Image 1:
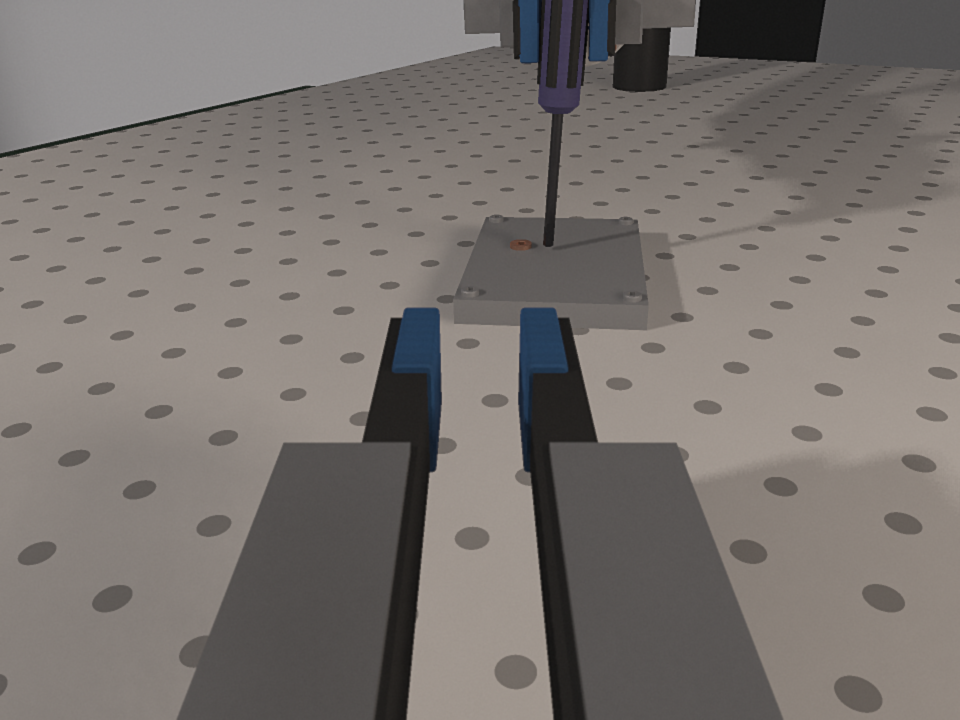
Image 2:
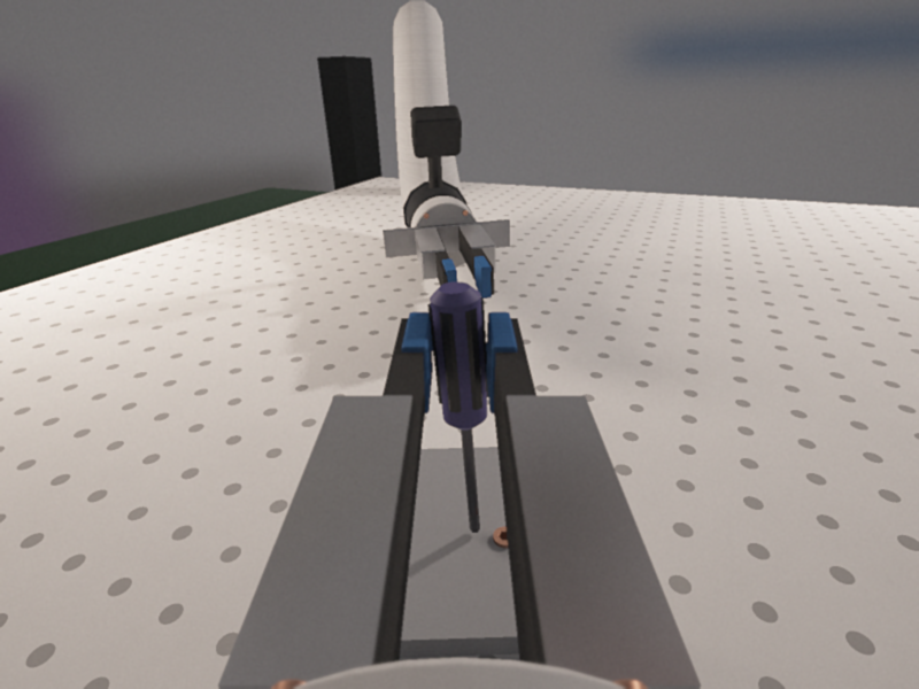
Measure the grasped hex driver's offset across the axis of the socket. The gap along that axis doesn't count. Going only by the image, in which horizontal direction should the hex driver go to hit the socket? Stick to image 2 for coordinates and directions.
Rightward

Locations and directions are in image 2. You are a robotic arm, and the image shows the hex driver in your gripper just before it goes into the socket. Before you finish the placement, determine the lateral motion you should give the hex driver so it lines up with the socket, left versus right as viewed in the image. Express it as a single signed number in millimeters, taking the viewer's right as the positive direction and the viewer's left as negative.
+11.9 mm

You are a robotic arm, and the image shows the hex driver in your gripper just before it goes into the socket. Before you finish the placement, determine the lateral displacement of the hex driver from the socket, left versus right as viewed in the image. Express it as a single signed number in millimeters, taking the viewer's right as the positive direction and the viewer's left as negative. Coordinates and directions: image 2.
-11.9 mm

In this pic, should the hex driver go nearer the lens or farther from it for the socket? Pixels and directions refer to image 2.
Nearer

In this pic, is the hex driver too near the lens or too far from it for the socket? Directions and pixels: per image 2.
Too far

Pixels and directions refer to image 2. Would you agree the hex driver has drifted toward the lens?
No

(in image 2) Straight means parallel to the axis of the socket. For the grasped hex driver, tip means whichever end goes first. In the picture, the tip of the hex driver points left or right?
right
